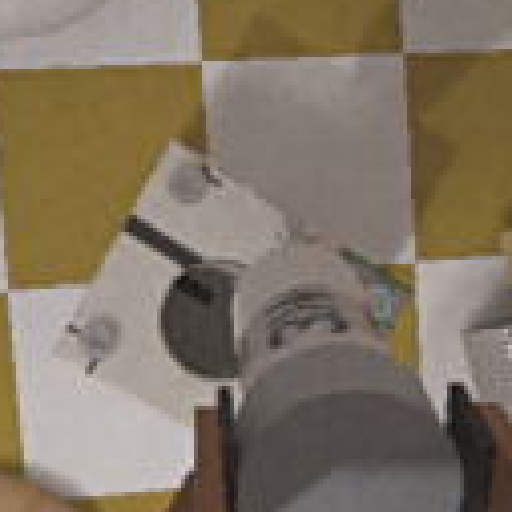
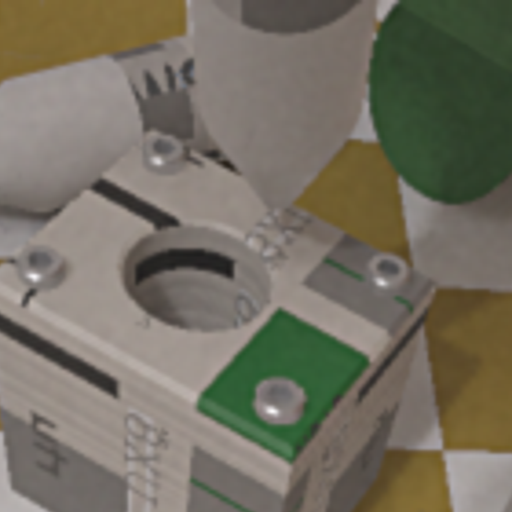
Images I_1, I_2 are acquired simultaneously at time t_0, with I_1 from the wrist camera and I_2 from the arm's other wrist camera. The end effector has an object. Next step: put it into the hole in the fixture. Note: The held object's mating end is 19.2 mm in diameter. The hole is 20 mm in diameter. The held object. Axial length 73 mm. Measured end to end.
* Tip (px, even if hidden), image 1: (287, 271)
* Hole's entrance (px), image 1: (221, 319)
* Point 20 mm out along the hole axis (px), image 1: (241, 315)
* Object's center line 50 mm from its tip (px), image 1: (323, 401)
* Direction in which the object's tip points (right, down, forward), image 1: [-0.04, -0.46, 0.89]
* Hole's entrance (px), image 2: (198, 273)
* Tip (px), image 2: (277, 191)
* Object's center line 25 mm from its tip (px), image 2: (282, 30)
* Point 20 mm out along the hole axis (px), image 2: (209, 112)
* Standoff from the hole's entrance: 7 mm
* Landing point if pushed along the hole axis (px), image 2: (270, 244)
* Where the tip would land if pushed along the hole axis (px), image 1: (279, 274)

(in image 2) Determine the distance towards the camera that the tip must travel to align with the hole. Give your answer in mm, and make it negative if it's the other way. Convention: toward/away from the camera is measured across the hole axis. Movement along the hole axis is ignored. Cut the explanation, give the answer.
+8

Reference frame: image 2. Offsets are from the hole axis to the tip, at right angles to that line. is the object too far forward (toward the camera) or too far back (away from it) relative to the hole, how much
too far back, 8 mm

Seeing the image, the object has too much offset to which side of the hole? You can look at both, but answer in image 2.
The right

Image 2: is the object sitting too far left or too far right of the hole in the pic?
too far right

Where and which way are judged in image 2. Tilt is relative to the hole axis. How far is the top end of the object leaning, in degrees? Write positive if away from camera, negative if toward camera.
-22°

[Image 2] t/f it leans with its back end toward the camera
true
